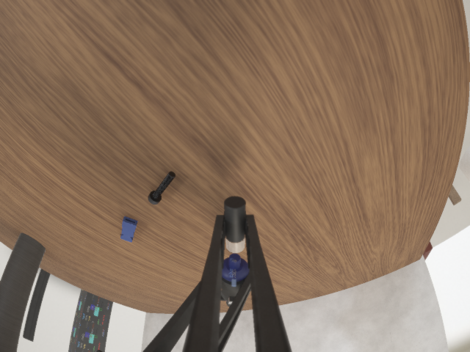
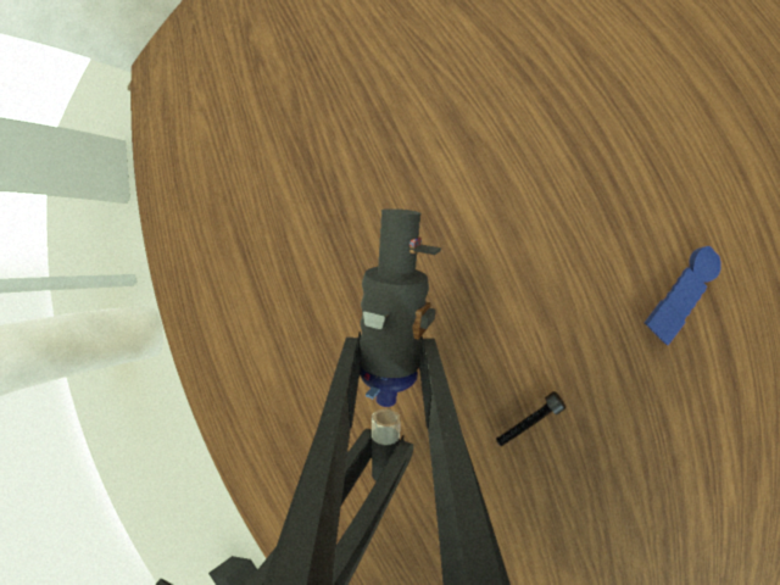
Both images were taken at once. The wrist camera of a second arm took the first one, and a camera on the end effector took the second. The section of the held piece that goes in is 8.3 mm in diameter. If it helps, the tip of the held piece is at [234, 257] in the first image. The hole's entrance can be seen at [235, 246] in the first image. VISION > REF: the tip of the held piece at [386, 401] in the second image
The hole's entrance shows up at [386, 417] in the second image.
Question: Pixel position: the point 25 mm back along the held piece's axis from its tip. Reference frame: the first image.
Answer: [233, 276]

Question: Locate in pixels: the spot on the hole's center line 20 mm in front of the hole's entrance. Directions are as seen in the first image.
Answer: [235, 263]

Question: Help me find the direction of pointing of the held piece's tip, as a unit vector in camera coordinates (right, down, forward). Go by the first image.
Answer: [0.03, -0.86, -0.51]

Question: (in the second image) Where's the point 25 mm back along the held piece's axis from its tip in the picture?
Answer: [390, 347]

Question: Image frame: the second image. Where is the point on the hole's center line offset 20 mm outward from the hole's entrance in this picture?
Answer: [387, 378]

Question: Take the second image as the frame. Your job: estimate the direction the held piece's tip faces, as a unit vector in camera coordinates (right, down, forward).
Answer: [-0.07, 0.94, 0.35]

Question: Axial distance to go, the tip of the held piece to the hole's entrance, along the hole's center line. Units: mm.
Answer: 10.2 mm

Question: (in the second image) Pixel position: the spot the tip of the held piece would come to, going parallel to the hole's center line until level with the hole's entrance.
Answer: [385, 420]

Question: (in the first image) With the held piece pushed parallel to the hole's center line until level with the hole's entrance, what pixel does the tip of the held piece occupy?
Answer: [234, 248]

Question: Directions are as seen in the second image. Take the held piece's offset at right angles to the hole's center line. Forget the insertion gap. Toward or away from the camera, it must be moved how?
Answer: Away from the camera

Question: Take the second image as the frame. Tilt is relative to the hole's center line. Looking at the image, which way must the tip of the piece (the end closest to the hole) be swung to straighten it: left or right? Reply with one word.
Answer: right

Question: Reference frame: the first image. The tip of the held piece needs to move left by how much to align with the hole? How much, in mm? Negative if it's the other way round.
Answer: -0.5
